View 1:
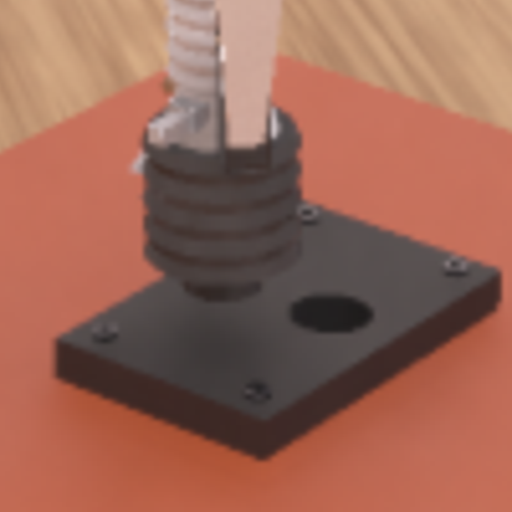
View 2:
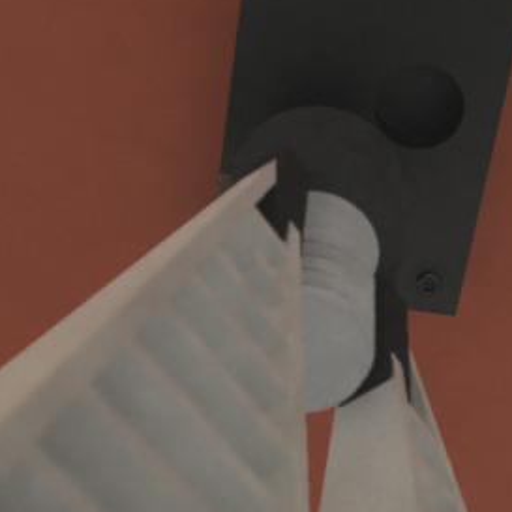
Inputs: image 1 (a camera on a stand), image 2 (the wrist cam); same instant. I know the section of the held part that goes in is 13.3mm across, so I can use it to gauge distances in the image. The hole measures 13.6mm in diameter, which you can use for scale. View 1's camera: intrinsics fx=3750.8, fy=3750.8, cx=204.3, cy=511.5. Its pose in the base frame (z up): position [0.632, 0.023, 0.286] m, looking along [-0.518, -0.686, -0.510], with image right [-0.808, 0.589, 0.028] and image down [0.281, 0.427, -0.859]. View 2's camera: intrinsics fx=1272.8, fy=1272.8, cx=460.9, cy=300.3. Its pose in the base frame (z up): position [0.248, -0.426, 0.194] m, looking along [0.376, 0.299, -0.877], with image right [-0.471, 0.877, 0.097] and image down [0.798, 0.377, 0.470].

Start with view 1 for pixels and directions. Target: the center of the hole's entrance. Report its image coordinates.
(330, 313)
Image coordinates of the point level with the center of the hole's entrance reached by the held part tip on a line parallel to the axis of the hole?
(222, 311)
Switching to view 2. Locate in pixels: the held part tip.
(319, 171)
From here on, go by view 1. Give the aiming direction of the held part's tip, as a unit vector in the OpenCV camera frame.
[0.01, 0.86, 0.51]
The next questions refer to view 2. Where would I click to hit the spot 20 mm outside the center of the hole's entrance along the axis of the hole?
(429, 156)
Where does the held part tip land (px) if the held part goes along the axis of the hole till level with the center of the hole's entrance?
(319, 158)
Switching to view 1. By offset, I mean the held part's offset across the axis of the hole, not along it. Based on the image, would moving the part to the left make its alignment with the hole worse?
Yes
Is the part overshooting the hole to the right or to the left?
left
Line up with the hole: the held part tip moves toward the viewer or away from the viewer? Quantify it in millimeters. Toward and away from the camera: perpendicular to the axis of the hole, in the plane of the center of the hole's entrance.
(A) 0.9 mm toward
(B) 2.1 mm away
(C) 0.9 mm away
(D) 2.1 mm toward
C
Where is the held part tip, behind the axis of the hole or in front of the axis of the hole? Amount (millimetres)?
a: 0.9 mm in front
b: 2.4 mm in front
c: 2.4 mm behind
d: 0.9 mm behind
a
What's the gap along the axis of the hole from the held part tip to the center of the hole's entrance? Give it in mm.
4.9 mm
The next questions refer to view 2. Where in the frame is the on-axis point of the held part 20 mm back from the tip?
(314, 229)
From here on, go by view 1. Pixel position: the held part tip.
(223, 284)
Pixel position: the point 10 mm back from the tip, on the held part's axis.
(222, 227)
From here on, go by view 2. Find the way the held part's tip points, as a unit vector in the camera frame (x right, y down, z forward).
[-0.06, -0.48, 0.87]
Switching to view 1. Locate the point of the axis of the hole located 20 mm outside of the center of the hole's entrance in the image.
(336, 199)
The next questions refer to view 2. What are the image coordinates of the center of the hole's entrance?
(419, 107)
